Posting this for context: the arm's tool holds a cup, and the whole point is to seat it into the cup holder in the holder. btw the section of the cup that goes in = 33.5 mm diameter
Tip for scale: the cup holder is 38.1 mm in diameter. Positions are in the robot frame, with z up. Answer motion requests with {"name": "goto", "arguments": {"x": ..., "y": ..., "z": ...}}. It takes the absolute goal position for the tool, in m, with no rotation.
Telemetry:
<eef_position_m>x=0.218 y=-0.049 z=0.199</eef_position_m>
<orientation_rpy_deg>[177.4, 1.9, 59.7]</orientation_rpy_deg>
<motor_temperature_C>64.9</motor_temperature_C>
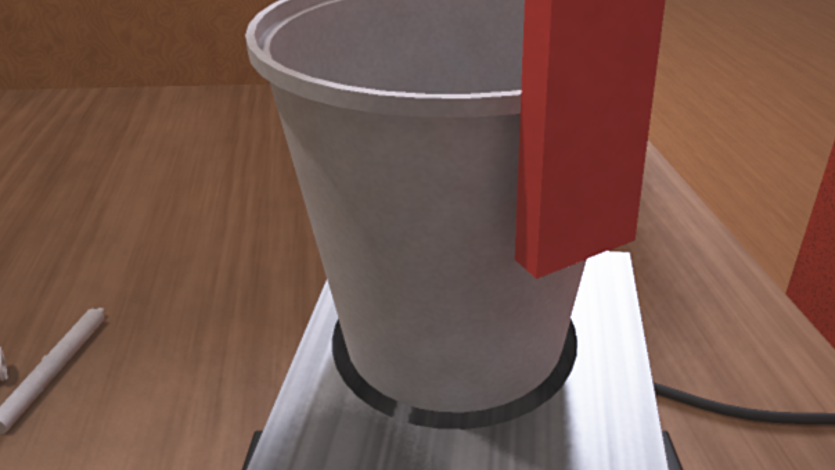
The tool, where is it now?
x=0.218 y=-0.049 z=0.199
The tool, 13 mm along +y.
{"name": "goto", "arguments": {"x": 0.218, "y": -0.036, "z": 0.199}}
